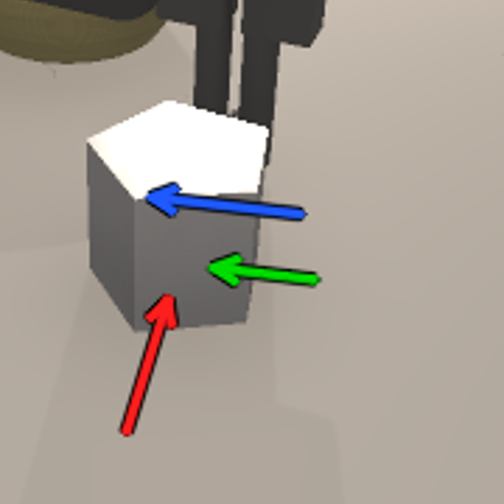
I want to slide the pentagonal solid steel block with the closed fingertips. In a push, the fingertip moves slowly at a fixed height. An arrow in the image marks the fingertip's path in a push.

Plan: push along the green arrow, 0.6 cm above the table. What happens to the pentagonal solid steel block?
It slides along with almost no turn.
